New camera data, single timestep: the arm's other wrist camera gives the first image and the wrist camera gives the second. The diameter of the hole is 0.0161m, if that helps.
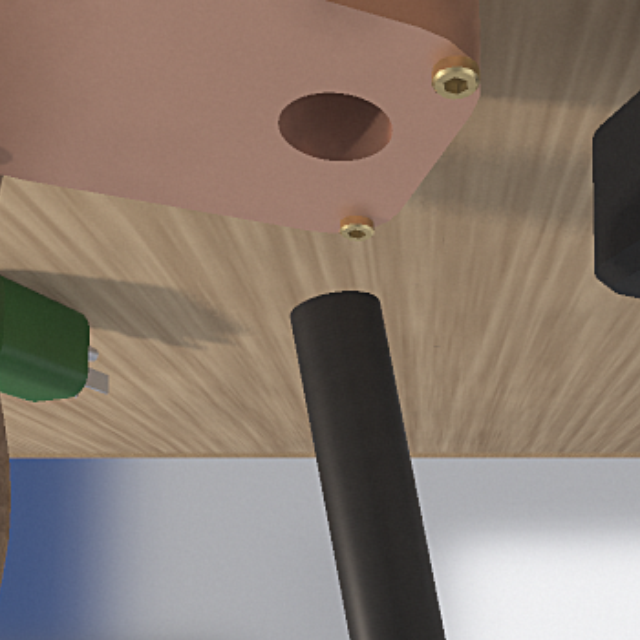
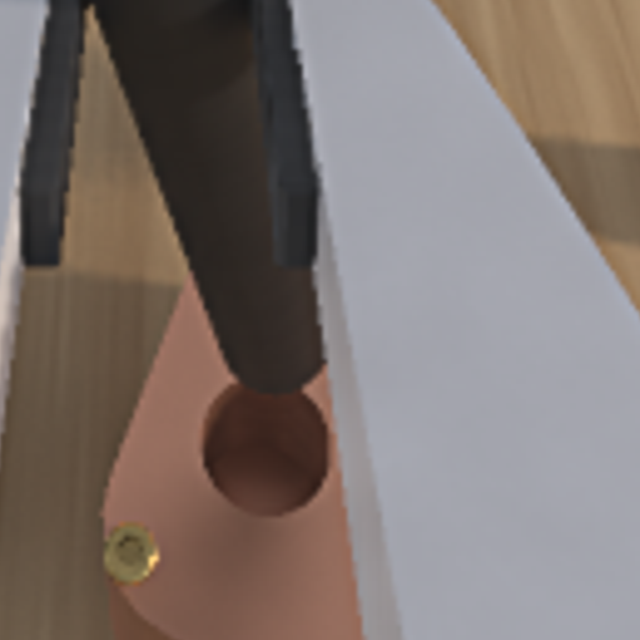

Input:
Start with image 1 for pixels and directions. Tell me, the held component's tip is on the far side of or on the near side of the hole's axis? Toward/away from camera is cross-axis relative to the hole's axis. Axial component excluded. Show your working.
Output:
Image 1: leading end at (335, 310), hole at (335, 129)
Image 2: leading end at (275, 334), hole at (265, 443)
Let g be the gap along the axis, d the offset away from image 1's camera, and s the offset to the right in image 1
s ≈ 0.2 mm
In image 1 it looks 22.7 mm out along the axis: 0.85 g + 0.53 d = 22.7
In image 2 it looks 10.6 mm out along the axis: 0.35 g + 0.93 d - 0.07 s = 10.6
Solving: g = 25.6 mm, d = 1.8 mm
So: Far side
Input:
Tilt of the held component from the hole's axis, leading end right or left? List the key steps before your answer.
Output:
Leading end at (335, 310)
30 mm back along its center line: (374, 518)
If it were straight, that would be at (333, 522)
The difference has a component of 41.2 px right
At about 7.27 px/mm, that's 41.2 / 7.27 = 5.7 mm
Its tail end leans asin(5.7 / 30) = 11° that way, so its leading end points left
So: Left
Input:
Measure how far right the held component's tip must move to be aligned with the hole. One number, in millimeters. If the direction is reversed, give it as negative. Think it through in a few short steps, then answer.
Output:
Leading end at (335, 310), hole at (335, 129)
Gap along the axis ≈ 25.7 mm
Pushed straight in, it lands at (336, 136)
Its miss has a component of 1.1 px right
Scale that way ≈ 7.08 px/mm
Offset = 1.1 / 7.08 = 0.2 mm
So: -0.2
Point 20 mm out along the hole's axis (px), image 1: (334, 266)
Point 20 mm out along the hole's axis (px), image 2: (273, 372)
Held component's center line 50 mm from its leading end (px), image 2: (196, 80)
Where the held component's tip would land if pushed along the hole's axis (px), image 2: (265, 428)
